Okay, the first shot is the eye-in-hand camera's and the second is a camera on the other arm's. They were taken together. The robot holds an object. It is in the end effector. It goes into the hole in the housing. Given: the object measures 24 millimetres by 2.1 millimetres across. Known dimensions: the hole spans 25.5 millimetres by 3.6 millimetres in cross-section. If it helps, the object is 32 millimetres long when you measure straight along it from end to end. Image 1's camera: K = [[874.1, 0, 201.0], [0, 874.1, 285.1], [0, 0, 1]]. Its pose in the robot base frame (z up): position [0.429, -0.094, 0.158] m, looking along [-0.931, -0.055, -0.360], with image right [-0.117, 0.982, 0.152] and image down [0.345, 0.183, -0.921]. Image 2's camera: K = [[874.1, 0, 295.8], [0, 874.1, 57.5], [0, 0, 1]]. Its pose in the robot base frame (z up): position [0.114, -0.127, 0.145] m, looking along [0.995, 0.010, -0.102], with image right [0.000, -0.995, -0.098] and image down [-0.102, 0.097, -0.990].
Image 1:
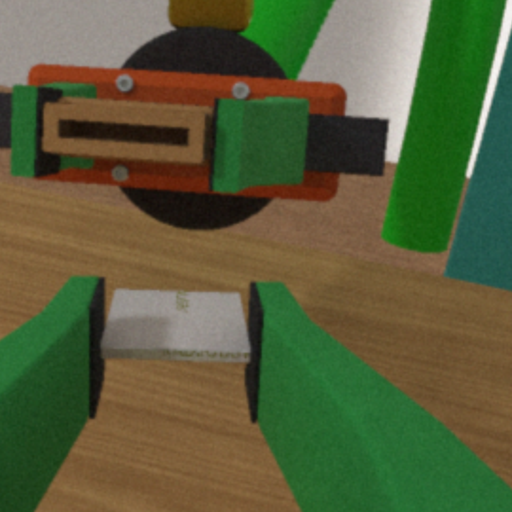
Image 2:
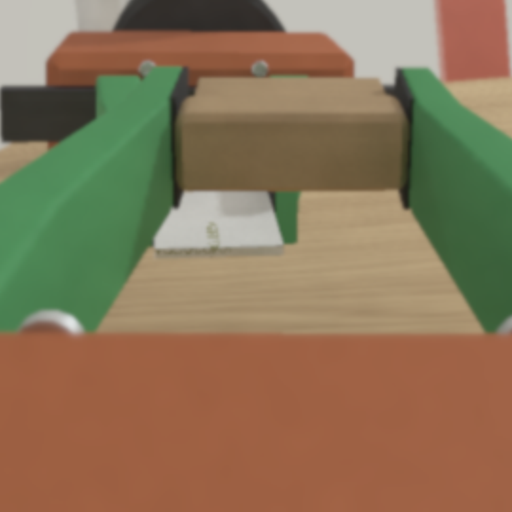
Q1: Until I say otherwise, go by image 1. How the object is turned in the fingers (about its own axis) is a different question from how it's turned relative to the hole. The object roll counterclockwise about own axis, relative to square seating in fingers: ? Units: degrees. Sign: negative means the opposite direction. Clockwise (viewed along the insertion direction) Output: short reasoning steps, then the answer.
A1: Across its leading end, its midline runs from [115, 294] to [238, 298]
Square in the fingers, that would run from [115, 294] to [238, 298]
So it's rolled about 0°
Answer: 0
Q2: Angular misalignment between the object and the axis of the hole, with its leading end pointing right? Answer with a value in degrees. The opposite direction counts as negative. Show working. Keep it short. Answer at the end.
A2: Leading end at [177, 296]
30 mm back along its center line: [175, 350]
If it were straight, that would be at [156, 332]
The difference has a component of 18.3 px right
At about 6.16 px/mm, that's 18.3 / 6.16 = 3.0 mm
Its rear end leans asin(3.0 / 30) = 6° that way, so its leading end points left
Answer: -6
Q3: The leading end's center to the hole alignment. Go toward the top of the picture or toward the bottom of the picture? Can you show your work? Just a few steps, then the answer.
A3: Leading end at [177, 296], hole at [123, 132]
Gap along the axis ≈ 3.8 mm
Pushed straight in, it lands at [179, 292]
Its miss has a component of 158.9 px toward the bottom of the picture
Scale that way ≈ 5.09 px/mm
Offset = 158.9 / 5.09 = 31.2 mm
Answer: up
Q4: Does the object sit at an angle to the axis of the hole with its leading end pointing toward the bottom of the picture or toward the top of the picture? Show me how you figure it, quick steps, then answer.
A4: Leading end at [177, 296]
30 mm back along its center line: [175, 350]
If it were straight, that would be at [156, 332]
The difference has a component of 18.0 px toward the bottom of the picture
At about 6.02 px/mm, that's 18.0 / 6.02 = 3.0 mm
Its rear end leans asin(3.0 / 30) = 6° that way, so its leading end points toward the top of the picture
Answer: up
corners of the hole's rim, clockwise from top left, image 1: [58, 118], [189, 127], [188, 147], [57, 137]
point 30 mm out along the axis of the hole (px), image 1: [91, 135]
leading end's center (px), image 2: [219, 252]
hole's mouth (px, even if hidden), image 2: [289, 103]
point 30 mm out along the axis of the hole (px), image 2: [287, 57]
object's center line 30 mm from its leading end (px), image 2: [213, 198]
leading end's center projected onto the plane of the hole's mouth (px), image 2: [218, 262]
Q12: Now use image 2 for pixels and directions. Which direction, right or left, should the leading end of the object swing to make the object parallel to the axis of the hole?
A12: left
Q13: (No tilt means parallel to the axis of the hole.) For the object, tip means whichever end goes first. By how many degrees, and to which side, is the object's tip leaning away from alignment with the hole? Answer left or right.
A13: 6 degrees, right
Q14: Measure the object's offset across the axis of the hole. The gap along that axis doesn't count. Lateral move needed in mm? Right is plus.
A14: 11.0 mm
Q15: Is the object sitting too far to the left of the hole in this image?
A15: Yes
